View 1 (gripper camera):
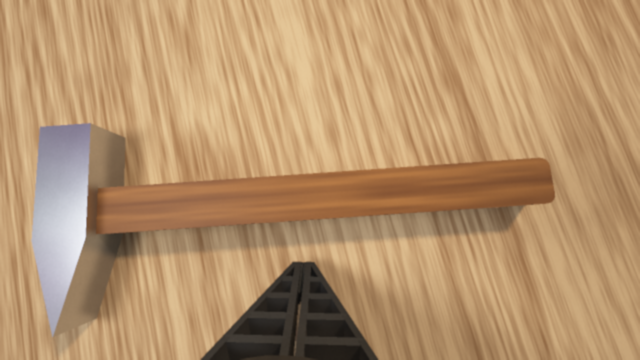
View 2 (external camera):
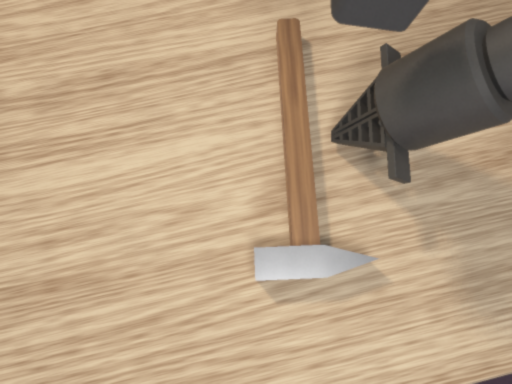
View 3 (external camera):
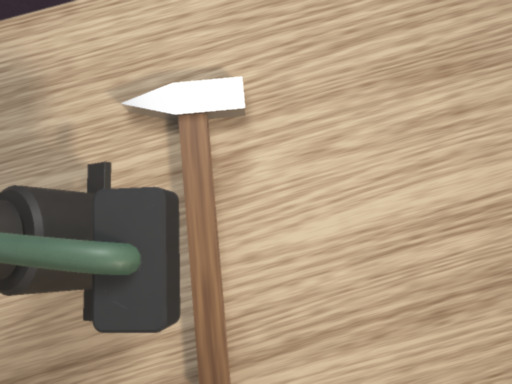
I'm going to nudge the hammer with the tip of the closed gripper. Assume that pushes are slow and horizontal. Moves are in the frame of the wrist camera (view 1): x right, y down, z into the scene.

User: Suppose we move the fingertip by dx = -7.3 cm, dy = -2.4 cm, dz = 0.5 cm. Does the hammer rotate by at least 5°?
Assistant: Yes.

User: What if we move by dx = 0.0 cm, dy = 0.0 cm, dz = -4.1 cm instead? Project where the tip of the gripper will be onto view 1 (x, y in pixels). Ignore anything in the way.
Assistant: [297, 302]

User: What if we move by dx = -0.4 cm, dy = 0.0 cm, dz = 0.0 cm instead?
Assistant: [295, 267]
